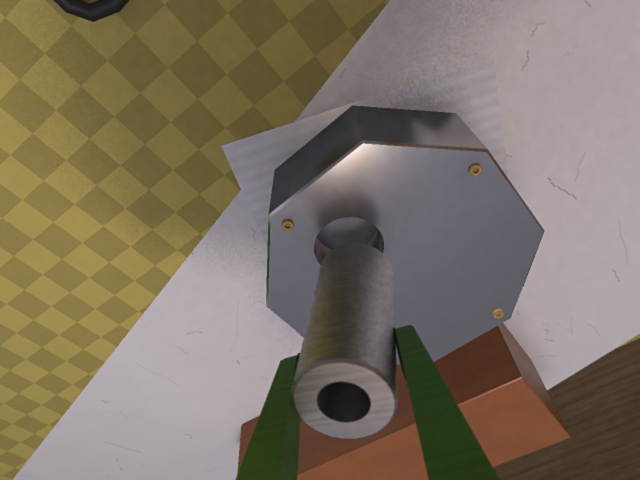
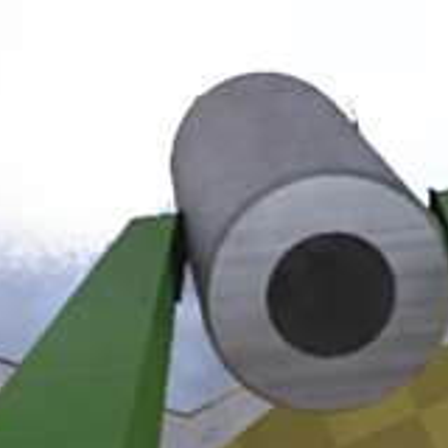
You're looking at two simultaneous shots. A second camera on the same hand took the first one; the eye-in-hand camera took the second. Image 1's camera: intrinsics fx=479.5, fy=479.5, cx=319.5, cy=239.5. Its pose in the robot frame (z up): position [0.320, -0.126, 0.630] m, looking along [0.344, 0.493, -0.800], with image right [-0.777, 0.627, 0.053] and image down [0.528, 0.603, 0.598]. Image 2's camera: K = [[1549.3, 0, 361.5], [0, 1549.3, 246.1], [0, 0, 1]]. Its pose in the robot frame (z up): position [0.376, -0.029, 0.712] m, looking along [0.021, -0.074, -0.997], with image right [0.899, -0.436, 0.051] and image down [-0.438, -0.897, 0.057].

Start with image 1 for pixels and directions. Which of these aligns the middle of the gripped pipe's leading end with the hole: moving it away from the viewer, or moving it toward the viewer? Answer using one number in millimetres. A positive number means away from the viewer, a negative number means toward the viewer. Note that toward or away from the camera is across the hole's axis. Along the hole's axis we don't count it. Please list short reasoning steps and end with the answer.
Tip at (355, 275), hole at (349, 247)
Gap along the axis ≈ 18.9 mm
Pushed straight in, it lands at (351, 246)
Its miss has a component of 1.4 px toward the viewer
Scale that way ≈ 2.21 px/mm
Offset = 1.4 / 2.21 = 0.6 mm
Answer: +0.6
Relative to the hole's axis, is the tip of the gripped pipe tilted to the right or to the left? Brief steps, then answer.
Tip at (355, 275)
50 mm back along its center line: (346, 376)
If it were straight, that would be at (373, 390)
The difference has a component of 24.5 px to the left
At about 3.92 px/mm, that's 24.5 / 3.92 = 6.2 mm
Its tail end leans asin(6.2 / 50) = 7° that way, so its tip points to the right
Answer: Right
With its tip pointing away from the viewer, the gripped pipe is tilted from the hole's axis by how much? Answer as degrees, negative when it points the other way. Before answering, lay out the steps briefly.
If it were straight, the gripped pipe would be seen about 37° from end-on
It's seen about 31° from end-on
Its tail end leans 37 - 31 = 6° toward the viewer, so its tip points away from the viewer
Answer: +6
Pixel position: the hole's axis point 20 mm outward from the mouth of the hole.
(353, 279)
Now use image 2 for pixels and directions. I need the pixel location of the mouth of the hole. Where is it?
(271, 147)
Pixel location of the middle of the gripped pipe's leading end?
(263, 163)
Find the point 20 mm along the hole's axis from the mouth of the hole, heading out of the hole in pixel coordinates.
(271, 160)
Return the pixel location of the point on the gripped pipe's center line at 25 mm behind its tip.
(287, 209)
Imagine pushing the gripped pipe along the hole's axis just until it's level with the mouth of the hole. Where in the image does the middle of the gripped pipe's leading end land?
(264, 151)
